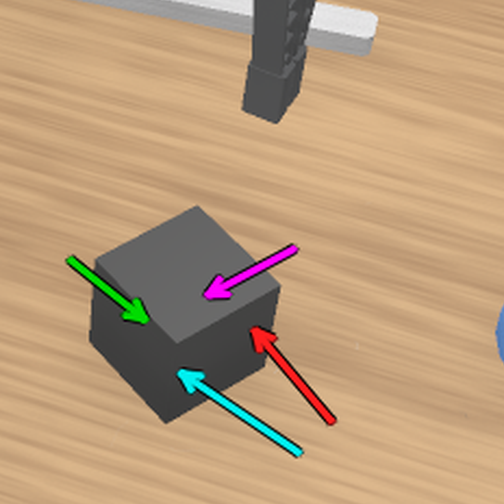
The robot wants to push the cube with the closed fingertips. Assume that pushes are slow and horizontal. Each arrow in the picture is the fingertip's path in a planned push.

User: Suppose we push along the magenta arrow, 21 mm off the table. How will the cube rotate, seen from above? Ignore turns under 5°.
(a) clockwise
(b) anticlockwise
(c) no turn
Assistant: c
